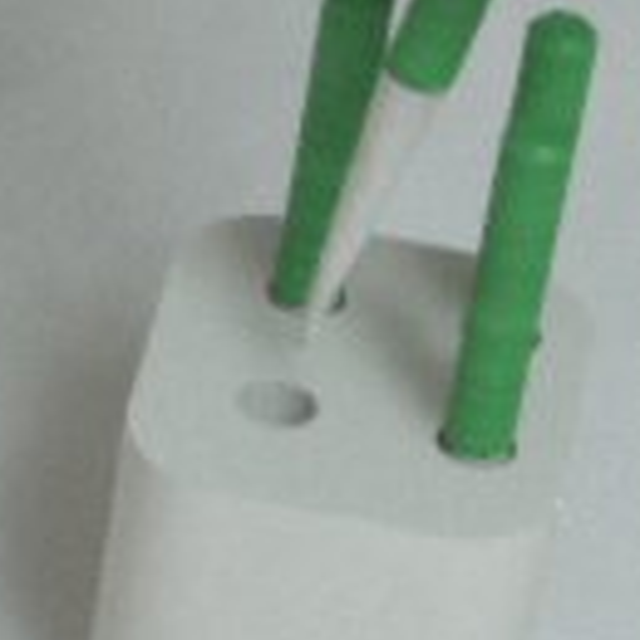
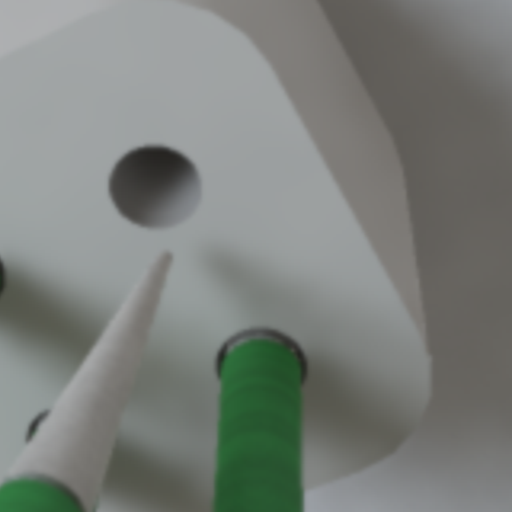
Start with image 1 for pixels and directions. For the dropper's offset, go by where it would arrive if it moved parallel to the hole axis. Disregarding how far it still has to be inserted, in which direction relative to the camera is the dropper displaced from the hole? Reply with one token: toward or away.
away
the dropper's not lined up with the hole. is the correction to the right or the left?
to the left
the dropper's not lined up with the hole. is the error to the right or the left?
to the right
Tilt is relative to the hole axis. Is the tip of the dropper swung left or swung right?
It's swung left.
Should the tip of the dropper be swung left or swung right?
It should be swung right.
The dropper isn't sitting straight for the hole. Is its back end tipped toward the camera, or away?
Toward
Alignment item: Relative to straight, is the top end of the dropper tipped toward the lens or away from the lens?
The top end is tipped 3° toward the lens.
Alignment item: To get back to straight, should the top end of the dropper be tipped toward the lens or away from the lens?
The top end should be tipped 3° away from the lens.
